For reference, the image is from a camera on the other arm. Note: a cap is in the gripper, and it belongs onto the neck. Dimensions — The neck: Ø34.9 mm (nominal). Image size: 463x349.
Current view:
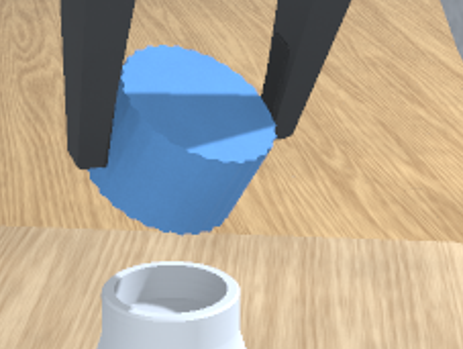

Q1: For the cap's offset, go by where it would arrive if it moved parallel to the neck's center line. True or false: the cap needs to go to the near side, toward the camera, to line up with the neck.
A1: True
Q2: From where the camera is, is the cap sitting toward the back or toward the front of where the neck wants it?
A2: back
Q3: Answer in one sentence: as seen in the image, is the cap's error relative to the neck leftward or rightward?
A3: Its error is leftward.
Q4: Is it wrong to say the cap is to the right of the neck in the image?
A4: Yes
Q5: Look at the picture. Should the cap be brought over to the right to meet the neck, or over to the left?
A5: right
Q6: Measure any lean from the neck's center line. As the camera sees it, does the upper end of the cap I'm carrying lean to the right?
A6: Yes
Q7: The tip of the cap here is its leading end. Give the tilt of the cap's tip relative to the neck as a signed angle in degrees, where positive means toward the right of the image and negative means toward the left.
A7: -23°
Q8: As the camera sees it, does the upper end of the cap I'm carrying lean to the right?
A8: Yes
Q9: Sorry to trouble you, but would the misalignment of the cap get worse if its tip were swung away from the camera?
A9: Yes
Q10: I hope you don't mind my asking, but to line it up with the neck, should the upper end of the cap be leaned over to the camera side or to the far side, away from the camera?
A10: Far side
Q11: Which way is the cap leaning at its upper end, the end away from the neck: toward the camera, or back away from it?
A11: Toward the camera
